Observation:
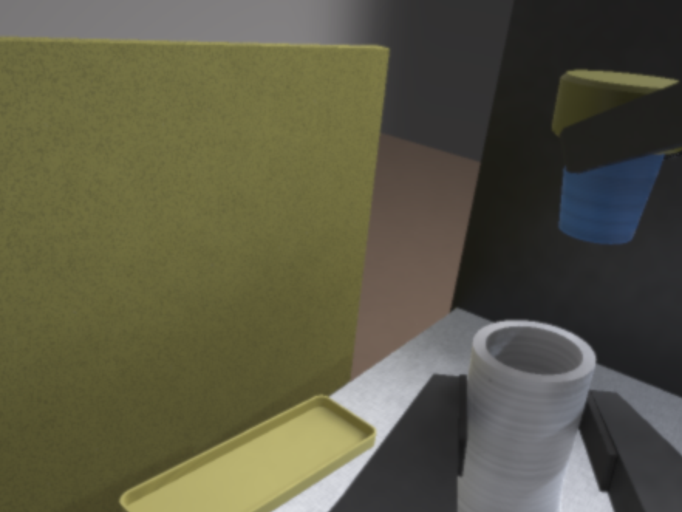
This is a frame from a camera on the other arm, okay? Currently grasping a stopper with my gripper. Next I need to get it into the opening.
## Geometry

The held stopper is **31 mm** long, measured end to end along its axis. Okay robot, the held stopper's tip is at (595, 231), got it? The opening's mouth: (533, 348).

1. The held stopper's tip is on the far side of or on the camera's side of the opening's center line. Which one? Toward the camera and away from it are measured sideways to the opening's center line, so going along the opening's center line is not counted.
far side
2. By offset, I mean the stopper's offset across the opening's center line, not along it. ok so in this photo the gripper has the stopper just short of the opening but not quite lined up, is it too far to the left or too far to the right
too far to the right
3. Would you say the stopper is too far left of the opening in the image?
No
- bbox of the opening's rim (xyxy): [485, 326, 582, 374]
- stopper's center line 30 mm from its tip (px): (629, 85)
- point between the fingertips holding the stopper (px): (596, 152)
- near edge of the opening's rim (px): (527, 372)
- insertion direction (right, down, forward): [-0.07, 0.85, 0.52]
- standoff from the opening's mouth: 19.1 mm
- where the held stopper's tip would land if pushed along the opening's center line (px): (577, 307)
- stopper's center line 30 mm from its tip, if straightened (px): (629, 85)
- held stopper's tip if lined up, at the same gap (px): (551, 263)
